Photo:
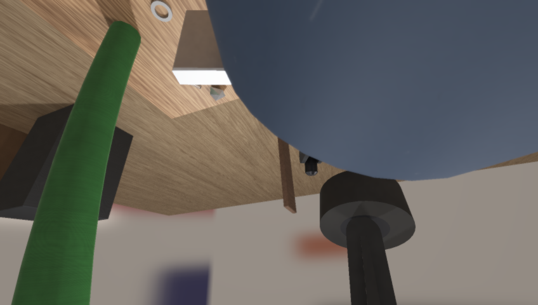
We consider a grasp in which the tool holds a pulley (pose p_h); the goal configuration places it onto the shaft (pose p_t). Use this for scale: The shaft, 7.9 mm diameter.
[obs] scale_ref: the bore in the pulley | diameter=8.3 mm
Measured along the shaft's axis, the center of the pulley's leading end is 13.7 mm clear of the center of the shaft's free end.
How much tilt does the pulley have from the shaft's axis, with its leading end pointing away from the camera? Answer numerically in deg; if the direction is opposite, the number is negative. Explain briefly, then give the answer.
If it were straight, the pulley would be seen about 85° from end-on
It's seen about 50° from end-on
Its rear end leans 85 - 50 = 35° toward the camera, so its leading end points away from the camera
Answer: 35
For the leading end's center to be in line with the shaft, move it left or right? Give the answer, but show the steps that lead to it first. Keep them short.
Leading end at [358, 195], shaft at [311, 175]
Gap along the axis ≈ 13.7 mm
Pushed straight on, it lands at [355, 171]
Its miss has a component of 43.7 px right
Scale that way ≈ 1.72 px/mm
Offset = 43.7 / 1.72 = 25.4 mm
Answer: left
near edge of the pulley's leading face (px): [359, 168]
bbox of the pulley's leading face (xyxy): [319, 168, 401, 217]
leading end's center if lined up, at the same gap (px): [313, 197]
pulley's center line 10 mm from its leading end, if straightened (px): [360, 214]
